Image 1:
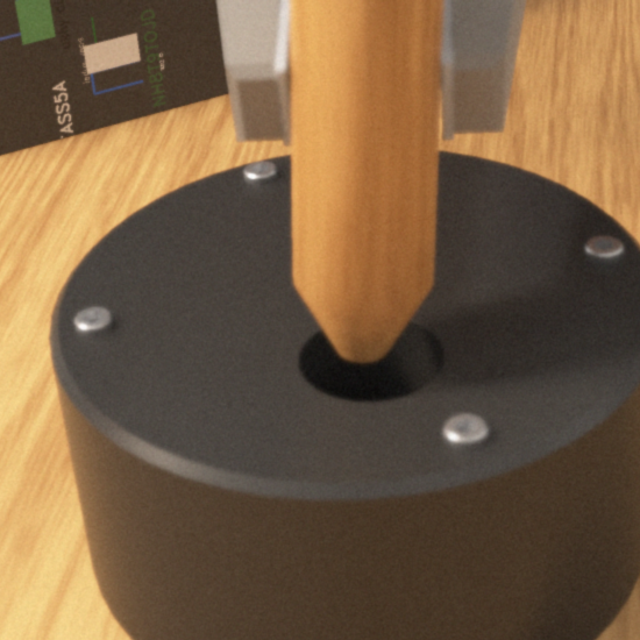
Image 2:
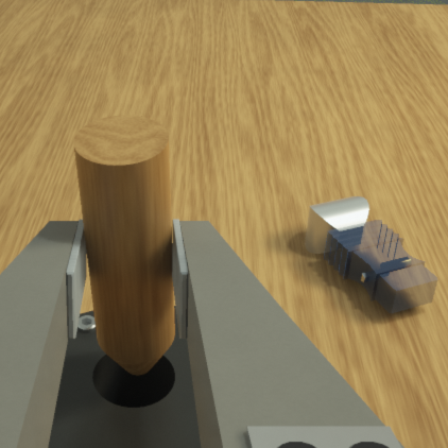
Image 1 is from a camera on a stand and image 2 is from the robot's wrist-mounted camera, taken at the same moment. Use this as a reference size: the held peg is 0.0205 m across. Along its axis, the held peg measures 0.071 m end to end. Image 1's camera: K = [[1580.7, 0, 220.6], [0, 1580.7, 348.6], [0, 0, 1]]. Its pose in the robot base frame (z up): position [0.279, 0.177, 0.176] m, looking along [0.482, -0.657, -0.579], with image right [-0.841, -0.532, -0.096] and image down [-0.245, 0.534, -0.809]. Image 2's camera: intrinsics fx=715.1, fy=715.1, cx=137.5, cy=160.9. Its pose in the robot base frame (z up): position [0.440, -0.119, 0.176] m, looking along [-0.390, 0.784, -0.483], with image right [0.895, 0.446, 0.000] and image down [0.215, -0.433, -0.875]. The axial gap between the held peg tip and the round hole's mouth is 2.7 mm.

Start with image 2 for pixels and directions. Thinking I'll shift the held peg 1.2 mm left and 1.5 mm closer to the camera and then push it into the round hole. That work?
No. Tilt the held peg's upper end 3 degrees right and 4 degrees farther from the camera, pivoting on its lower end. Then make that move, and guide it straight in.
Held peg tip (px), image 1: x=362, y=349
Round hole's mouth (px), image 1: x=371, y=357
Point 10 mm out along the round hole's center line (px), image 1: x=368, y=303
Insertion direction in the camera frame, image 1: [0.10, 0.81, 0.58]
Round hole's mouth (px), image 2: x=133, y=375
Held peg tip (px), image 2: x=138, y=364
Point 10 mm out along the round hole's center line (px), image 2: x=133, y=347
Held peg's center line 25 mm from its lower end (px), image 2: x=133, y=296
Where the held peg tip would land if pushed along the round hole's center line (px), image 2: x=138, y=371
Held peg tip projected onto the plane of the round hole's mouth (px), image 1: x=363, y=363
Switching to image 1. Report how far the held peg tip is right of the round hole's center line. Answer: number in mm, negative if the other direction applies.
-1.2
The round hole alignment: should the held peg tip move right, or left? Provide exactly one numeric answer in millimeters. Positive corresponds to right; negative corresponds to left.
1.2
